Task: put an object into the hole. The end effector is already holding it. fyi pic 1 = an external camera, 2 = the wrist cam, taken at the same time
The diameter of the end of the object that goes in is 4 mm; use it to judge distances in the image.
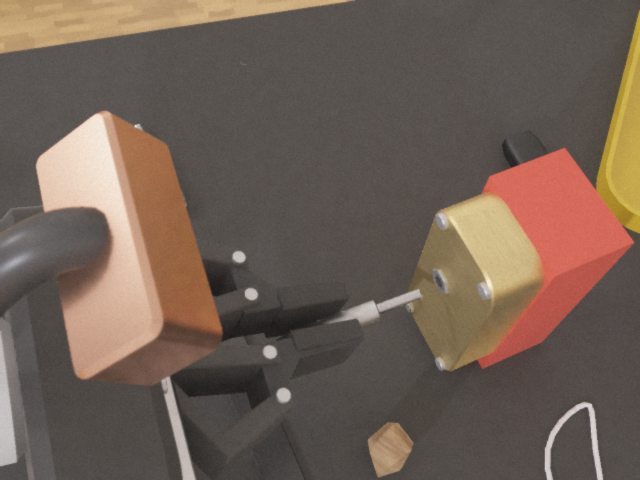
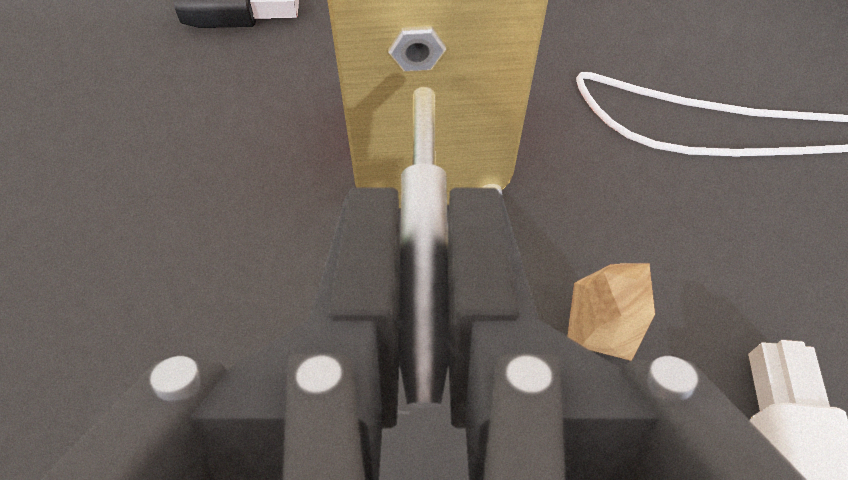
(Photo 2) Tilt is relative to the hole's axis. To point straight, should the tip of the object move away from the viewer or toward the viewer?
away

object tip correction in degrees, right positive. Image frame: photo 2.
-5.7

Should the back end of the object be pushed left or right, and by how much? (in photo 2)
Right, 5.7°

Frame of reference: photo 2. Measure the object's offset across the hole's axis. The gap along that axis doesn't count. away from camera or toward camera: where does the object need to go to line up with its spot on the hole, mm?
toward camera, 3.0 mm
